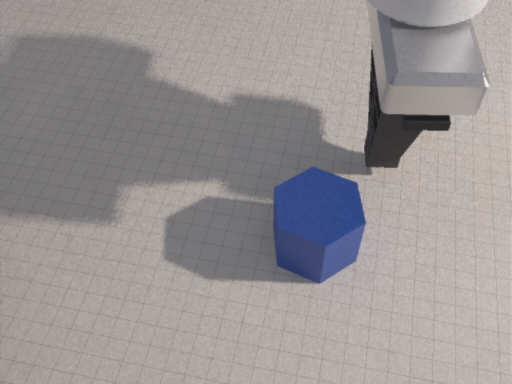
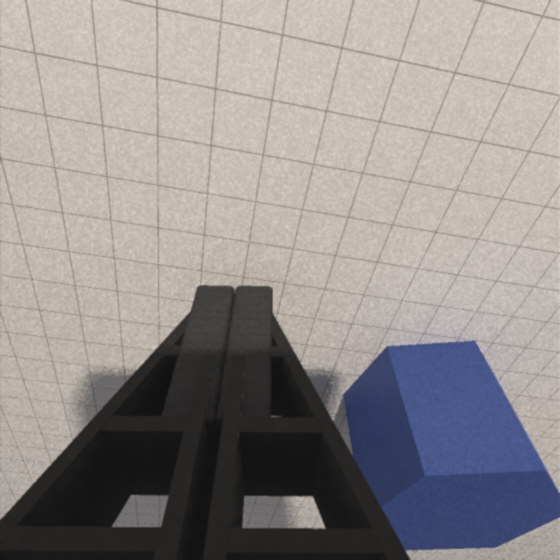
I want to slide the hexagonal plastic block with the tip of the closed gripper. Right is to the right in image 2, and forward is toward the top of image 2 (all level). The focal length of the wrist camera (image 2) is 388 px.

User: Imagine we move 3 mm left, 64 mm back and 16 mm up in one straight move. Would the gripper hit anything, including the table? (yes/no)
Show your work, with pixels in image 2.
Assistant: Path of the gripper's tip: (237, 315) to (237, 499)
Height above the table: 10 mm to 27 mm
Nothing is in the way.
Answer: no
